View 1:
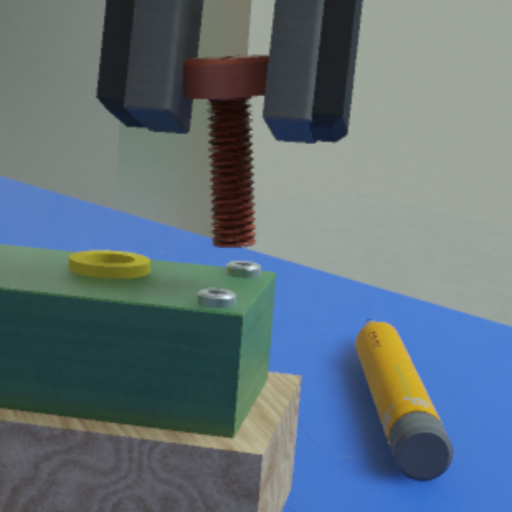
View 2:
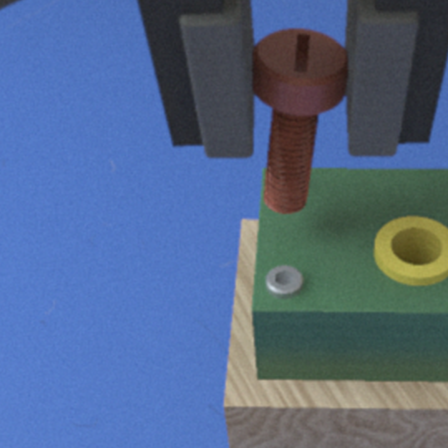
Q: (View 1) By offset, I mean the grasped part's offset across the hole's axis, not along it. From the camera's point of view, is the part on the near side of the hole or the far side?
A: The near side.

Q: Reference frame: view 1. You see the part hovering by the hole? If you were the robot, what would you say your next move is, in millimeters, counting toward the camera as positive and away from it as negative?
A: -10.5 mm

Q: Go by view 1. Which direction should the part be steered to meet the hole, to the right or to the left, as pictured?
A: It should be steered to the left.

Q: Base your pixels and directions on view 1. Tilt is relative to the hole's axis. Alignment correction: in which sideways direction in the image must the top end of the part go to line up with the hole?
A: Right
